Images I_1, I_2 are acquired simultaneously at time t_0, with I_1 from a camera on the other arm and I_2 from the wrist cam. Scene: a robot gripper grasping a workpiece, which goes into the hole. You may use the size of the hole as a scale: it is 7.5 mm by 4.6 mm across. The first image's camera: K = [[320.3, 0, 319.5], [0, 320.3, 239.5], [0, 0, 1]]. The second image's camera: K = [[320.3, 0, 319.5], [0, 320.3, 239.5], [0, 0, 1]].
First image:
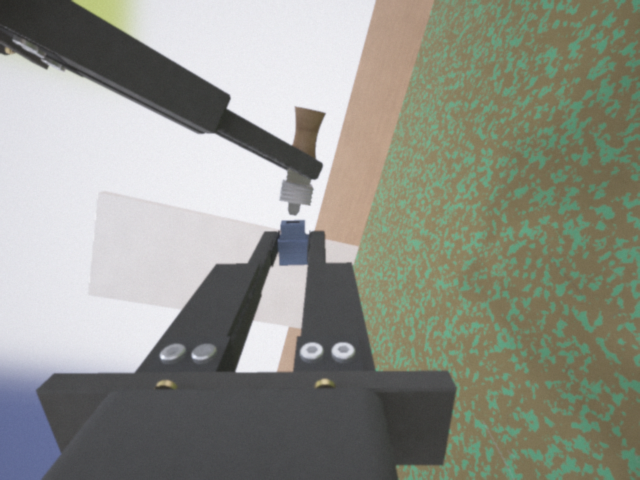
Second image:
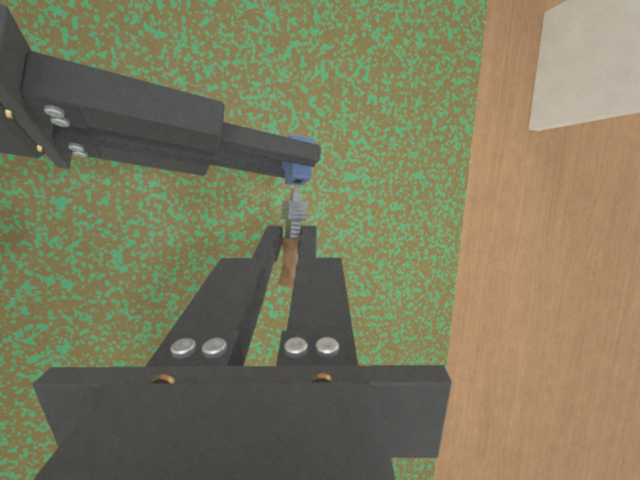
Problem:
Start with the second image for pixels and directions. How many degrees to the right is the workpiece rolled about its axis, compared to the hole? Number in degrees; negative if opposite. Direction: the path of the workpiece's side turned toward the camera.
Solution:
-3

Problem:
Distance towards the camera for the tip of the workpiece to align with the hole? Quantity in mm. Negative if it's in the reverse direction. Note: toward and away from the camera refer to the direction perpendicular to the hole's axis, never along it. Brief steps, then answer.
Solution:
The second image: leading end at x=295, y=188, hole at x=297, y=181
The first image: leading end at x=292, y=215, hole at x=293, y=222
Let g be the gap along the axis, d the offset away from the second image's camera, and s the offset to the right in the second image
s ≈ -1.3 mm
In the second image it looks 4.0 mm out along the axis: 0.95 g + 0.31 d = 4.0
In the first image it looks -0.1 mm across the axis (right is positive): 0.96 d - 0.29 s = -0.1
Solving: g = 4.4 mm, d = -0.5 mm
=> -0.5

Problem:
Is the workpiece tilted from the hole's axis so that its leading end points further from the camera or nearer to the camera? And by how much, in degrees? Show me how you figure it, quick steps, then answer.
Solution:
If it were straight, the workpiece would be seen about 73° from end-on
It's seen about 84° from end-on
Its back end leans 84 - 73 = 11° further from the camera, so its leading end points nearer to the camera
=> nearer, 11°

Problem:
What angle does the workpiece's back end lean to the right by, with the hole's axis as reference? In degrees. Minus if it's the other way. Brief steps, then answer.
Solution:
Leading end at x=295, y=188
50 mm back along its center line: x=288, y=273
If it were straight, that would be at x=296, y=274
The difference has a component of 8.5 px to the left
At about 1.75 px/mm, that's 8.5 / 1.75 = 4.9 mm
Its back end leans asin(4.9 / 50) = 6° that way, so its leading end points to the right
=> -6

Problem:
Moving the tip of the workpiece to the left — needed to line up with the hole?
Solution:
no

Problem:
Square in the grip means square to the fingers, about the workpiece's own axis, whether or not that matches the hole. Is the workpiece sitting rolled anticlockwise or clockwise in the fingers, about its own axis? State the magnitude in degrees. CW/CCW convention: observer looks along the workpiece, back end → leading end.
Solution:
clockwise, 20°
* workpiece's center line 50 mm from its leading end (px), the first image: x=308, y=122
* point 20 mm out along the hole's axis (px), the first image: x=291, y=186
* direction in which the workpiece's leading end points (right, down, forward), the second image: [0.09, -0.99, -0.04]
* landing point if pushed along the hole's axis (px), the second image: x=295, y=181
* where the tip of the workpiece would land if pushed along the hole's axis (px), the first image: x=292, y=222

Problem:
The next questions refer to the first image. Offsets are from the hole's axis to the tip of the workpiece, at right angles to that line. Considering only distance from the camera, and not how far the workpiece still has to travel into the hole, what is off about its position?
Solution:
It is too close to the camera

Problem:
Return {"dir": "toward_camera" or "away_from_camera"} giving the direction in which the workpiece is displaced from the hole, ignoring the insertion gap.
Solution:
{"dir": "toward_camera"}

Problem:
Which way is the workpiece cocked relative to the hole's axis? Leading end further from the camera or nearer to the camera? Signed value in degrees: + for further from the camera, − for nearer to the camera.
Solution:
+2

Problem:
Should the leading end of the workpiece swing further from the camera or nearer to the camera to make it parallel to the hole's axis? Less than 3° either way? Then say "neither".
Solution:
neither
